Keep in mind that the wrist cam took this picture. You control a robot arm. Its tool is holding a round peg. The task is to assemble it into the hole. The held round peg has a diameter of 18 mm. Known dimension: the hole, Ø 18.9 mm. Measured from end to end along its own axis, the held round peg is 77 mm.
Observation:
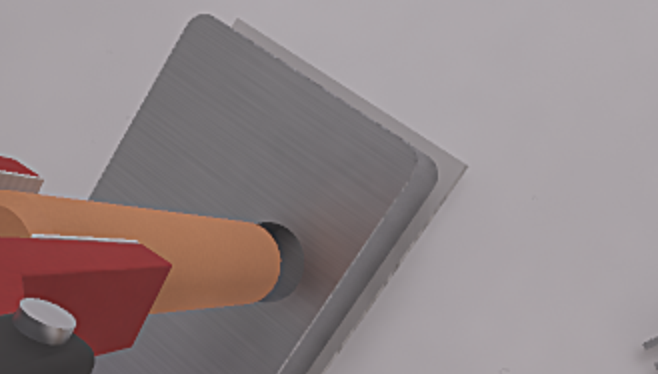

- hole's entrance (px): (266, 262)
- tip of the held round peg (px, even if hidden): (246, 263)
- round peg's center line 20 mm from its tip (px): (203, 262)
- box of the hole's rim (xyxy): [230, 222, 304, 302]
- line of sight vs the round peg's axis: 25 deg
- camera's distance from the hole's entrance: 17.8 cm
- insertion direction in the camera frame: [0.38, -0.01, 0.92]
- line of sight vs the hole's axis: 23 deg
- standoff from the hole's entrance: 11 mm
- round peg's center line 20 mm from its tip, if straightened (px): (203, 262)
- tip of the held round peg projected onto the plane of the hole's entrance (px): (266, 263)
